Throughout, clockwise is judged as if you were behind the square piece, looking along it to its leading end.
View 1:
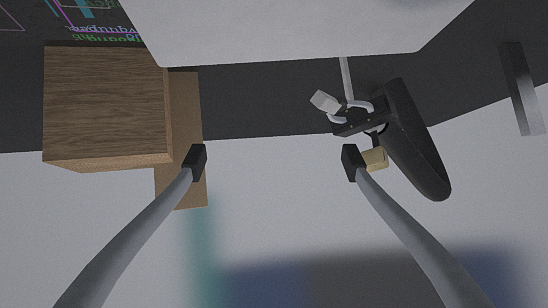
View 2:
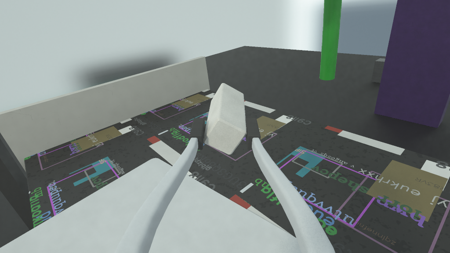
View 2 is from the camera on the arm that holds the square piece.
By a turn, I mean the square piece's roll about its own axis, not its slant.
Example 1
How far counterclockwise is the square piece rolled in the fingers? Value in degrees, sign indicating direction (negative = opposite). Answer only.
-29.7
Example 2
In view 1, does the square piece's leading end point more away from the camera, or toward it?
toward
